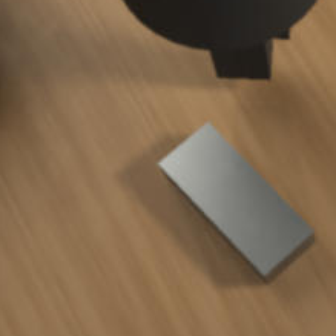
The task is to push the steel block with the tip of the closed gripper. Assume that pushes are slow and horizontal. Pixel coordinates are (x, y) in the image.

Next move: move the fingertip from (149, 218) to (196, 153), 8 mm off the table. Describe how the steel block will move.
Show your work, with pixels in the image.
In the image, it goes mostly up.
The center of mass is at (237, 203).
The push's line passes left of the center of mass.
Pushing up, left of the center of mass, turns it clockwise.
Answer: It slides, and turns clockwise by about 40° (seen from above).
